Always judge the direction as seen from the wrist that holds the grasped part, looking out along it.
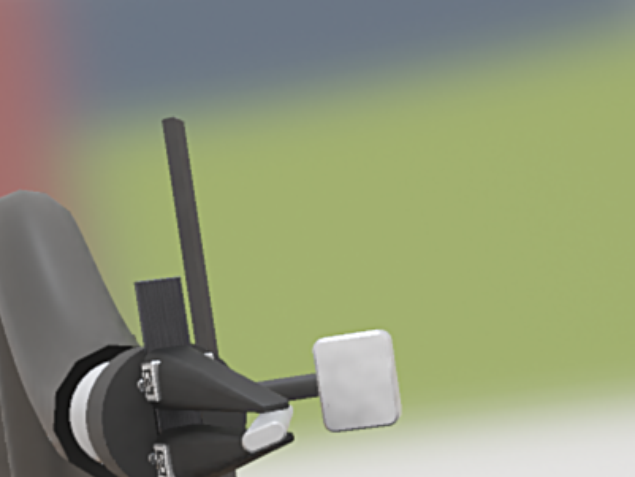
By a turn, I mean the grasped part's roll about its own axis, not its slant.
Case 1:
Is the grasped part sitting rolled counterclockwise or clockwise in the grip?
clockwise
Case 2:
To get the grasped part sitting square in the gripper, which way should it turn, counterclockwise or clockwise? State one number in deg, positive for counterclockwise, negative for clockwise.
14.3
